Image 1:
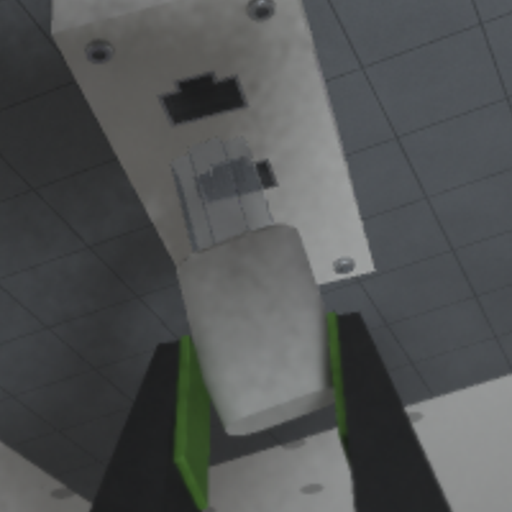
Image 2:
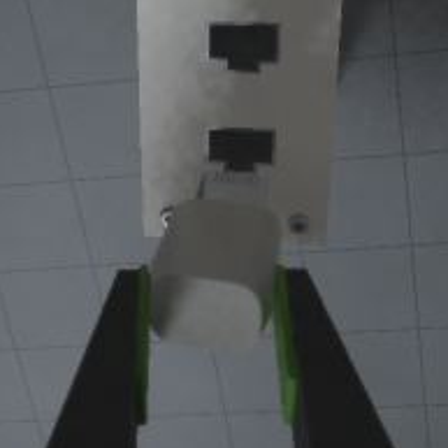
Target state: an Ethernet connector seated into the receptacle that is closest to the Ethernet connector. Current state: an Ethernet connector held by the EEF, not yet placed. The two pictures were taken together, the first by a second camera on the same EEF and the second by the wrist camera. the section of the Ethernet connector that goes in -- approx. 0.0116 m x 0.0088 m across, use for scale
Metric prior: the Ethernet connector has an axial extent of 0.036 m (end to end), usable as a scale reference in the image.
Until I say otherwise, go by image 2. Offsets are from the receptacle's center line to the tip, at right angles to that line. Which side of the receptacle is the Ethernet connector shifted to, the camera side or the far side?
The far side, 1 mm.
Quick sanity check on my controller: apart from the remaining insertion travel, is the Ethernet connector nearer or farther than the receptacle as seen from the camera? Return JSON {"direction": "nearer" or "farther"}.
{"direction": "farther"}
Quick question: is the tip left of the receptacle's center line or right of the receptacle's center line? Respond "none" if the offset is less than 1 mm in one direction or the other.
none
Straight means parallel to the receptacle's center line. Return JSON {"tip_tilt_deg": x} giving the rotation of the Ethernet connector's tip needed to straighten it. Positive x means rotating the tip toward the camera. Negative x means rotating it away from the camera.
{"tip_tilt_deg": 13}
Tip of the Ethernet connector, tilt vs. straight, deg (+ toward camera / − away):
-13°
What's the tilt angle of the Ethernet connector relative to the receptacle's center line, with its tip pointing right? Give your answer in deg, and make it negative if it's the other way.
6
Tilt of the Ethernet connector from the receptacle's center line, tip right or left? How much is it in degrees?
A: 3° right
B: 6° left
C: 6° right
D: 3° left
C
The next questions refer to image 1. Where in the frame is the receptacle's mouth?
(203,101)
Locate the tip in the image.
(211,156)
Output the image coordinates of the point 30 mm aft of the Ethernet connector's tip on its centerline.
(270,361)
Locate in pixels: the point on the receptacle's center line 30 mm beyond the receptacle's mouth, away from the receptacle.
(224,270)
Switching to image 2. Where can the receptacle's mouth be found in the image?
(240,146)
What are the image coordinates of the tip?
(237,191)
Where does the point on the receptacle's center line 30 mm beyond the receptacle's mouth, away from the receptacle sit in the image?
(237,265)
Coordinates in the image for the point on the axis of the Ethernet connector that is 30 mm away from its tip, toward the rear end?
(211,287)
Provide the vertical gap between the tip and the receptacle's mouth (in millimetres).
12 mm
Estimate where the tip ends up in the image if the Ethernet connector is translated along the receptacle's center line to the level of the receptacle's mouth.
(238,149)
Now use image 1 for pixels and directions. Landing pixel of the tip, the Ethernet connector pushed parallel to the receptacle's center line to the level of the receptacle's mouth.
(204,97)
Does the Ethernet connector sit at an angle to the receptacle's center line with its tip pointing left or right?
Left
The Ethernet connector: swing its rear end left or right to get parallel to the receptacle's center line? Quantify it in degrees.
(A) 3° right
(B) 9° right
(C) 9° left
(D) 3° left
C
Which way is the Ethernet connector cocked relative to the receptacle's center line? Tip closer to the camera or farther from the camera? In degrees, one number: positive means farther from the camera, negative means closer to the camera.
-12
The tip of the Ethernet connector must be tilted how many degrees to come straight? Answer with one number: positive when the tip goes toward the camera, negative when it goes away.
-12°
